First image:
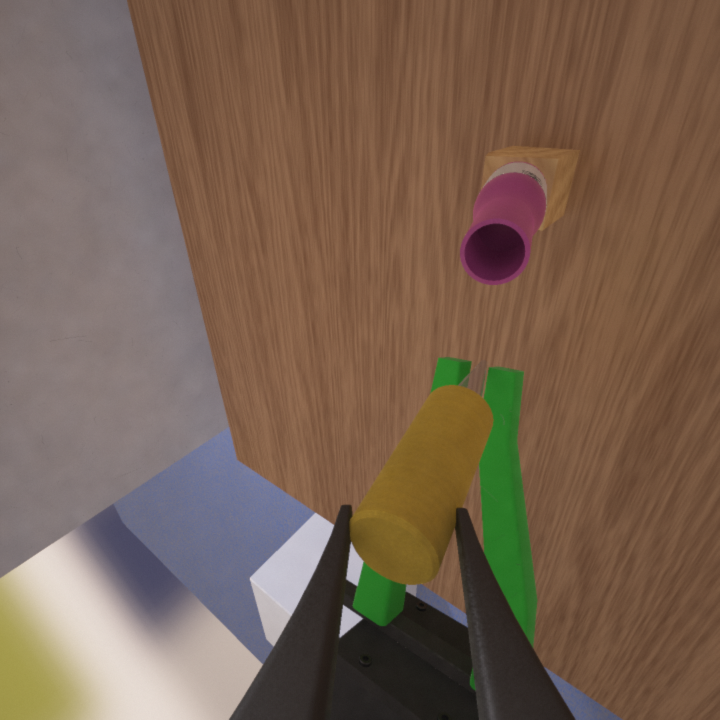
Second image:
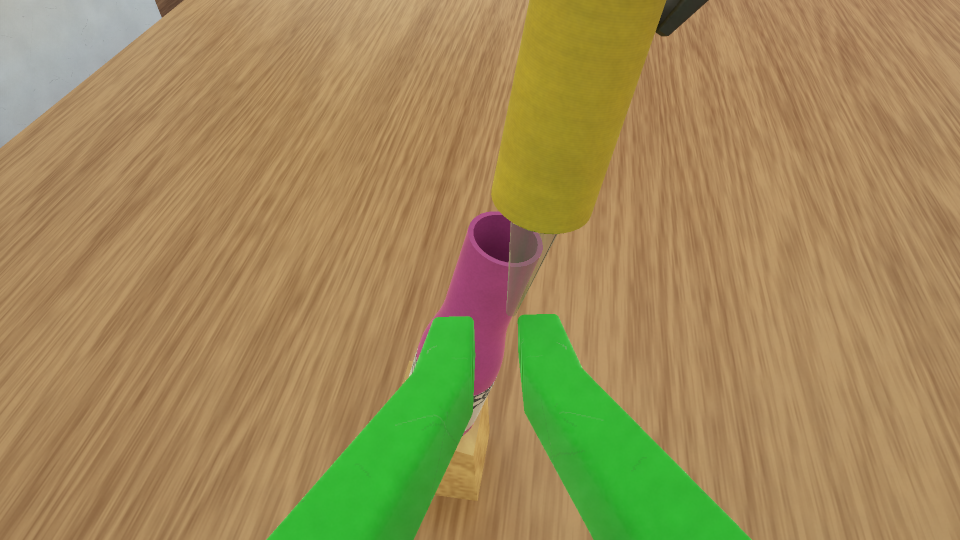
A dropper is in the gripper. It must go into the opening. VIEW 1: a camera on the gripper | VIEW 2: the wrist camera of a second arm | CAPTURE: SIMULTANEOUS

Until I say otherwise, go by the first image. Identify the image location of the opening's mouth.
[494, 253]
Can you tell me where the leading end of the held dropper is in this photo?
[484, 362]
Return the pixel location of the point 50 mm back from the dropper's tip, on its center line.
[440, 449]
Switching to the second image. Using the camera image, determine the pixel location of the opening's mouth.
[505, 238]
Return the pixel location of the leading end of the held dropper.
[511, 312]
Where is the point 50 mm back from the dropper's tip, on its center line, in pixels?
[561, 126]
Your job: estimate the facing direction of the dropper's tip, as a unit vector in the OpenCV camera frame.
[-0.15, 0.71, 0.69]
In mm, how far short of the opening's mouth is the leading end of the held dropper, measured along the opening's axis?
10.2 mm
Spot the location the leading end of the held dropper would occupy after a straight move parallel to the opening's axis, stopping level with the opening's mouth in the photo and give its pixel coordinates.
[499, 338]
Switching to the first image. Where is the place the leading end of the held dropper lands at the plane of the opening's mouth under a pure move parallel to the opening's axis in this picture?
[487, 348]
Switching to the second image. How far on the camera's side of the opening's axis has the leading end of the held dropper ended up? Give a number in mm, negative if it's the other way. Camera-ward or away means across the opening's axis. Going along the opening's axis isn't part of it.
35.1
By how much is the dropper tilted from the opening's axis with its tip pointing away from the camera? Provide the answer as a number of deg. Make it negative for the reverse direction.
-1
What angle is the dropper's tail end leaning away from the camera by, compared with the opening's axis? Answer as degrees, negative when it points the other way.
1
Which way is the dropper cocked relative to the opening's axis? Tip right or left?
right
